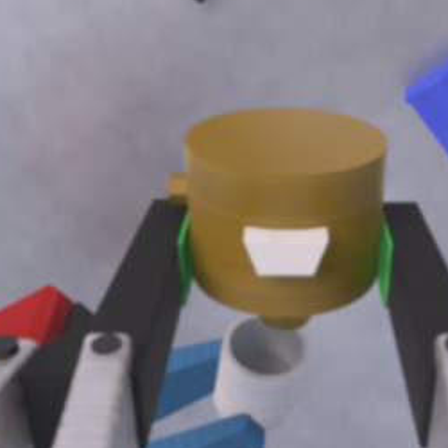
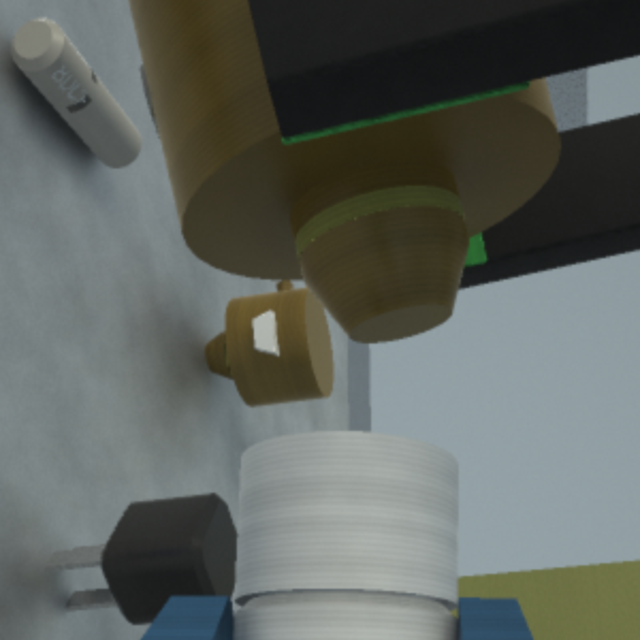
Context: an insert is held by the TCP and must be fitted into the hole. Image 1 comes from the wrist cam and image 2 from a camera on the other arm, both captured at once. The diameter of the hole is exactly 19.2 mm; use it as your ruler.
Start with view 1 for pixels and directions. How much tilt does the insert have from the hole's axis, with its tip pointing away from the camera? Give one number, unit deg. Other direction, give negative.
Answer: -12.6
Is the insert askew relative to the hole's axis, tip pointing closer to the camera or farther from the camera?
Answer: closer
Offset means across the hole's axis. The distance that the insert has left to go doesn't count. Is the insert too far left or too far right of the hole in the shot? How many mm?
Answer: Right, 2.8 mm
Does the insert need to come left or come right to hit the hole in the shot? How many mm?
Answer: Left, 2.8 mm
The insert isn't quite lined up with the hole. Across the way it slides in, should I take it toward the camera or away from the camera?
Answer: away
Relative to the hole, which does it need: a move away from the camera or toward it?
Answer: away
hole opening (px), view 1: [266, 345]
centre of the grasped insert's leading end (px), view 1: [285, 316]
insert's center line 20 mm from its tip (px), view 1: [285, 240]
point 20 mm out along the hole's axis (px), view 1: [279, 290]
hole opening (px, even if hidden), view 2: [350, 465]
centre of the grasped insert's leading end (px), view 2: [401, 324]
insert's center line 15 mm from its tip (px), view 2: [369, 190]
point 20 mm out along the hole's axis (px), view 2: [355, 284]
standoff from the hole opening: 1.65 cm
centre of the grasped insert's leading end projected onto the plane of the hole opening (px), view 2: [398, 472]
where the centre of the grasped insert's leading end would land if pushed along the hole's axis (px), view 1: [274, 361]
